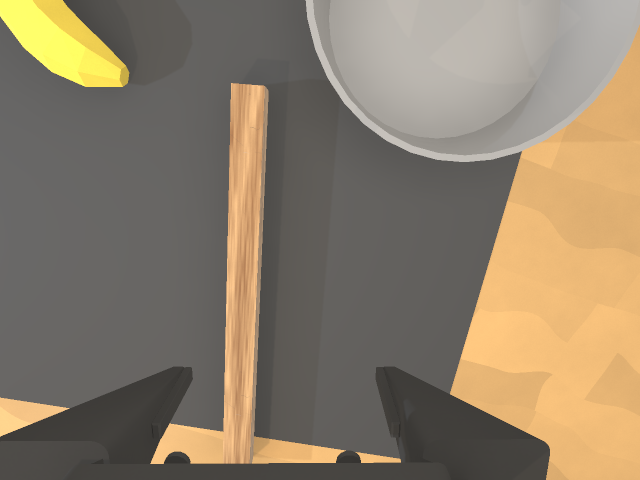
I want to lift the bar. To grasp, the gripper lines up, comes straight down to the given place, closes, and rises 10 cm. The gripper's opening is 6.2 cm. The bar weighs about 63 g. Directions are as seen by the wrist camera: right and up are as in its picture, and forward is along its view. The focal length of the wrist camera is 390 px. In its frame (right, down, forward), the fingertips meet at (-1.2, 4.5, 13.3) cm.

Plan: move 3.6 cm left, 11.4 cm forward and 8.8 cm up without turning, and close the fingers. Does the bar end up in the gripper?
Yes

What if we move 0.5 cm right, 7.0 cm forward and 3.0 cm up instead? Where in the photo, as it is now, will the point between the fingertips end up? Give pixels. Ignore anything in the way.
(306, 268)

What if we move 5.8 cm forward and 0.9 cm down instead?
(295, 351)
